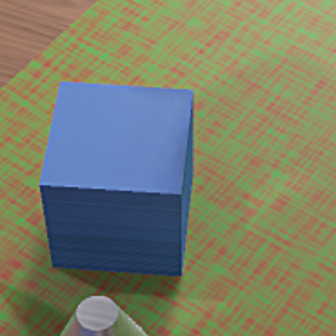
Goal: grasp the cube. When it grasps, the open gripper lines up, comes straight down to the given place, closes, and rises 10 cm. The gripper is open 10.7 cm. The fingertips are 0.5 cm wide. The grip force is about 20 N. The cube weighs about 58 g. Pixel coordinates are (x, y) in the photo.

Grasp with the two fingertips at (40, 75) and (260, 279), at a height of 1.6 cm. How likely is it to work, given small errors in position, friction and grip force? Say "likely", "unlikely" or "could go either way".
unlikely
